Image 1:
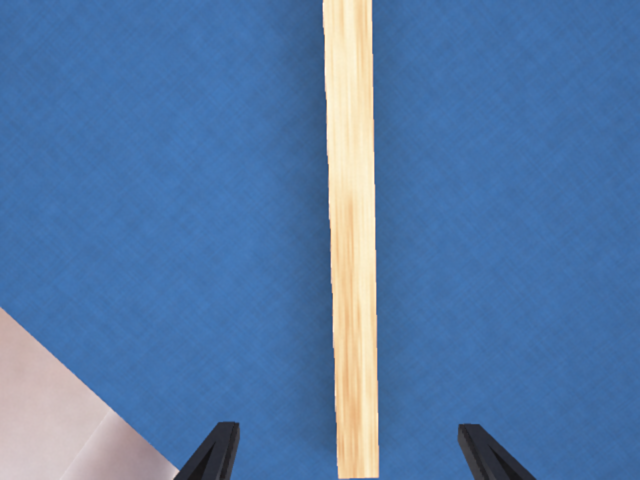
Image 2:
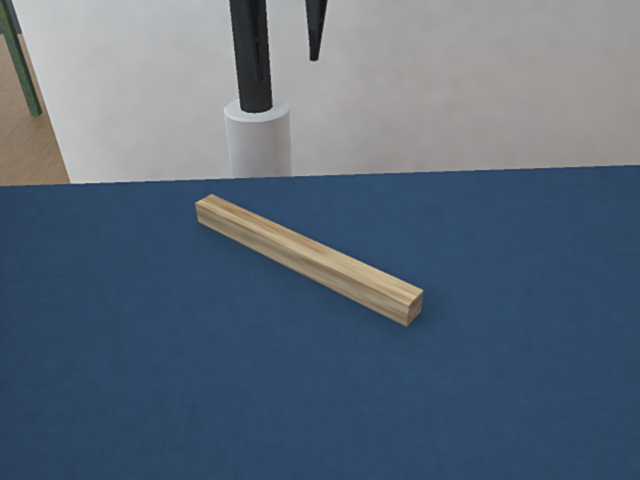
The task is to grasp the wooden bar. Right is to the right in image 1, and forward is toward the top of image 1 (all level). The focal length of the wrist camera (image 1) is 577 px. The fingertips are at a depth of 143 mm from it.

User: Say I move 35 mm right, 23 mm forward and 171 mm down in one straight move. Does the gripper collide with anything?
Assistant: Yes

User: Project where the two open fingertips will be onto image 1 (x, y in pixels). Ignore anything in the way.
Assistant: (346, 222) and (448, 223)

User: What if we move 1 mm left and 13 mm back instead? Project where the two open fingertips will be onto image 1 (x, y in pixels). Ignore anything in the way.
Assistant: (235, 477) and (449, 479)

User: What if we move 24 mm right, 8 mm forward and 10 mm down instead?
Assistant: (334, 381) and (539, 383)

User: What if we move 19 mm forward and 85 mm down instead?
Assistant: (267, 269) and (407, 271)

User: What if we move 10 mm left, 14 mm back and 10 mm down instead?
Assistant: (209, 458) and (410, 459)

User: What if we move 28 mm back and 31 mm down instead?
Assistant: (255, 460) and (429, 462)

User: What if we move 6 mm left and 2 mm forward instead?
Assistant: (214, 424) and (432, 426)
